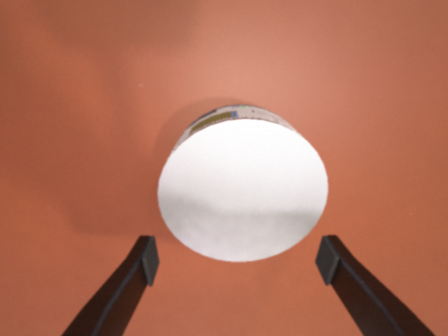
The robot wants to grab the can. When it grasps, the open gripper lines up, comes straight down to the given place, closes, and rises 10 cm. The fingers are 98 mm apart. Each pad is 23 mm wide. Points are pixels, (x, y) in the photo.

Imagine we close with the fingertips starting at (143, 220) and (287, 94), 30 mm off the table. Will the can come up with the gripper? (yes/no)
yes
